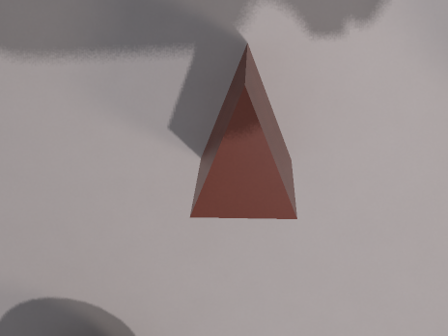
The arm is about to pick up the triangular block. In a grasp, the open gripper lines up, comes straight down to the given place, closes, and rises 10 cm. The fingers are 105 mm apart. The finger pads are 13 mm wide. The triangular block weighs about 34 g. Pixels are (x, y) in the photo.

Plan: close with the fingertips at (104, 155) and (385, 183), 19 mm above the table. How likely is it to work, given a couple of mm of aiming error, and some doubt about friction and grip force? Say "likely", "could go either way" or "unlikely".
likely
